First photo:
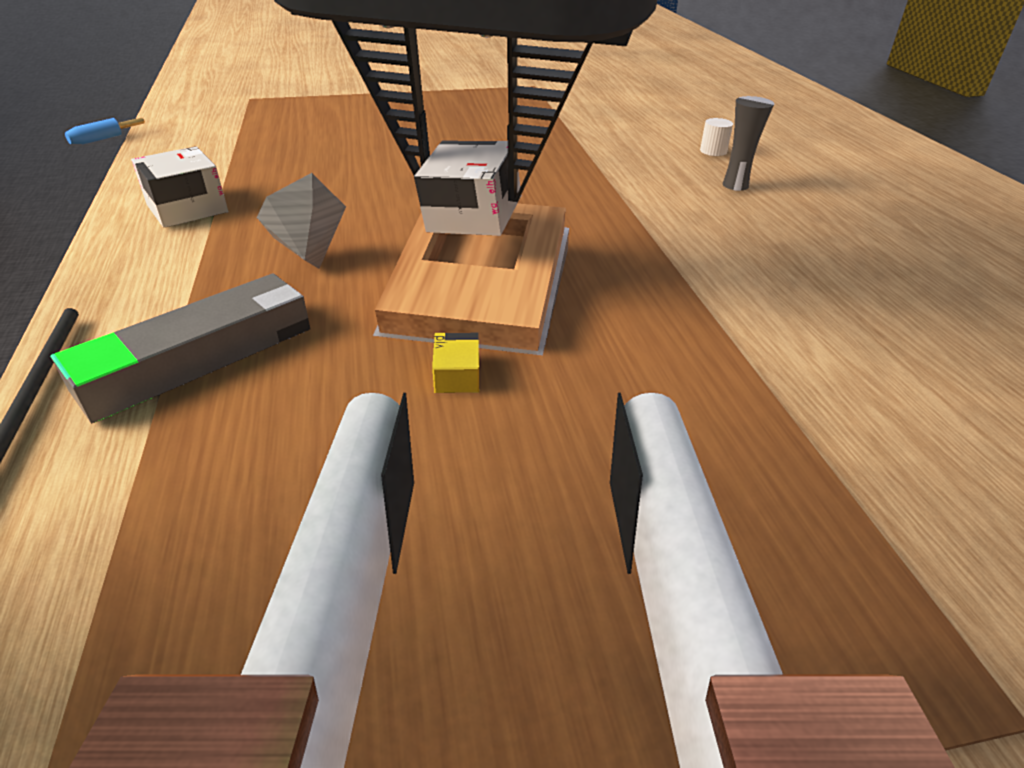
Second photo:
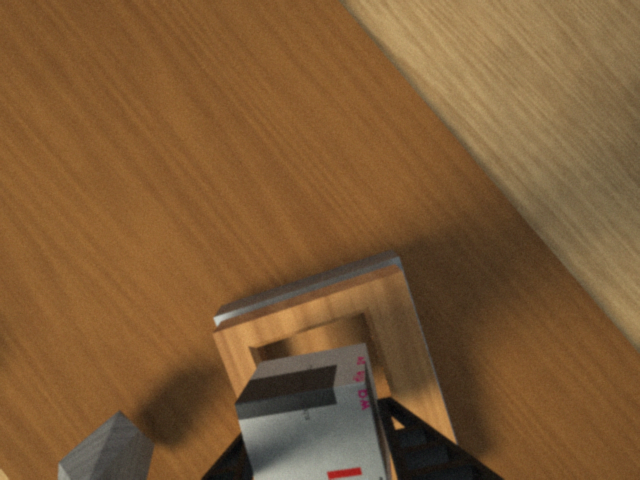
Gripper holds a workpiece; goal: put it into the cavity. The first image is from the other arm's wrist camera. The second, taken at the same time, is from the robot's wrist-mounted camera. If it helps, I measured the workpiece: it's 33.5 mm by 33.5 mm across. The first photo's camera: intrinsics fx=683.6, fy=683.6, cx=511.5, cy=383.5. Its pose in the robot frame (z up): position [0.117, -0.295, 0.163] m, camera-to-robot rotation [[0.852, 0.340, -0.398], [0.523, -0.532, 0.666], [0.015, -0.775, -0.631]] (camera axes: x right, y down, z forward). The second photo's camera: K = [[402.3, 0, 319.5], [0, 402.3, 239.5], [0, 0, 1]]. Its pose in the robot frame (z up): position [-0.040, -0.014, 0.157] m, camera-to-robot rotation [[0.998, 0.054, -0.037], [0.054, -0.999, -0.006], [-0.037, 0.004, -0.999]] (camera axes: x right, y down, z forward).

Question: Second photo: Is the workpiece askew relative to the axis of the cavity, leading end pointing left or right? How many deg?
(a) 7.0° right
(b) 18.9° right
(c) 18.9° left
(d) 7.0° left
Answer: a
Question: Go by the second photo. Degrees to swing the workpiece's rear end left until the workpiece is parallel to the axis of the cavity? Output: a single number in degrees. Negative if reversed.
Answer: -7.0
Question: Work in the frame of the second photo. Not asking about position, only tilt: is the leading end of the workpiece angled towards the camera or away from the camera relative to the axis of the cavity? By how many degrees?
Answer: 1.2° away
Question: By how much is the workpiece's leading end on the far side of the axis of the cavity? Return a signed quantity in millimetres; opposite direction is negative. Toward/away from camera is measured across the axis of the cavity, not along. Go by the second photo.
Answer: 0.4
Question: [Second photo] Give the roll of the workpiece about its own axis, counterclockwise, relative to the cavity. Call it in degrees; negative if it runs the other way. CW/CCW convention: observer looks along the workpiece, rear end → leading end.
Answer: -5.2
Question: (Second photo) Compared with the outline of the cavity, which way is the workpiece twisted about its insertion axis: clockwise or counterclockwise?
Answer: It's twisted clockwise.
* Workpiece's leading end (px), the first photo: (474, 214)
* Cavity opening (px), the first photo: (479, 236)
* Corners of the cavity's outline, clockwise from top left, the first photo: (447, 209), (528, 216), (514, 266), (426, 257)
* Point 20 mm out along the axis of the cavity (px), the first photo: (477, 197)
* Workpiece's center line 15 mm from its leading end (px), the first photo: (469, 182)
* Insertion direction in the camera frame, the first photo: [0.01, 0.68, 0.73]
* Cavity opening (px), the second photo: (328, 383)
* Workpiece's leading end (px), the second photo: (324, 402)
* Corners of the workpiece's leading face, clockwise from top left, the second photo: (260, 361), (365, 342), (389, 444), (285, 459)
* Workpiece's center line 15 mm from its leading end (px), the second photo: (318, 431)
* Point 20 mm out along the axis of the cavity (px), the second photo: (329, 417)
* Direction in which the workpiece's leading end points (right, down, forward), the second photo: [0.12, -0.12, 0.99]
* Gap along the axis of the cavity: 11.3 mm
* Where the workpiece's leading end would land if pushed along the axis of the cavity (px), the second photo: (323, 385)
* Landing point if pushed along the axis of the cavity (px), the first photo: (476, 236)
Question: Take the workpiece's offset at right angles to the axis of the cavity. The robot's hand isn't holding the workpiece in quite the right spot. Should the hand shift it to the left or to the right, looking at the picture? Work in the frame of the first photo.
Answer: It should shift it to the right.
